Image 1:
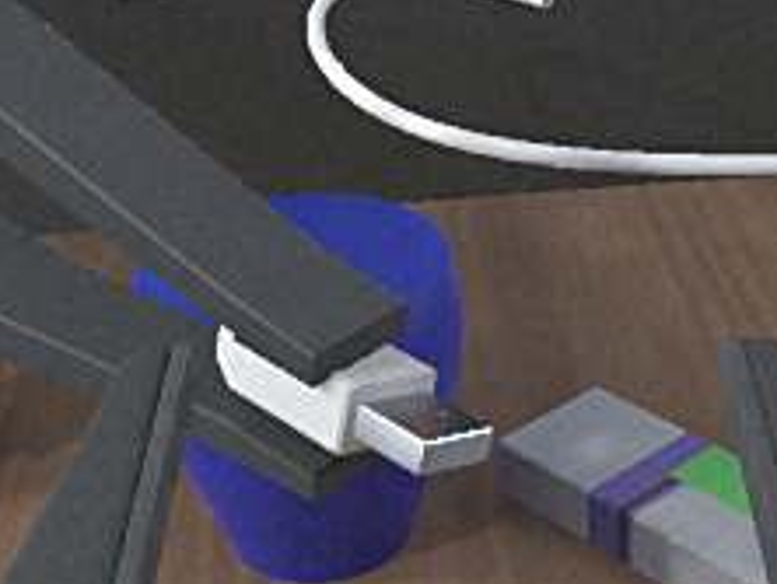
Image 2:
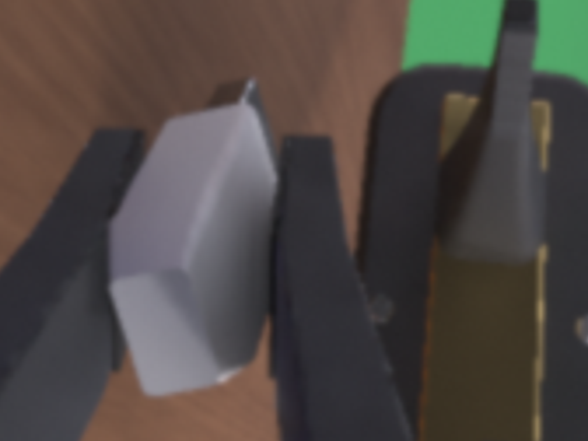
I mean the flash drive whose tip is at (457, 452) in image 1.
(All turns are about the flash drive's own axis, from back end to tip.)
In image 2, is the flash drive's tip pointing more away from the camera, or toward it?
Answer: away
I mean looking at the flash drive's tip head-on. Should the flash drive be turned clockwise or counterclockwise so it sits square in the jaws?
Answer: counterclockwise
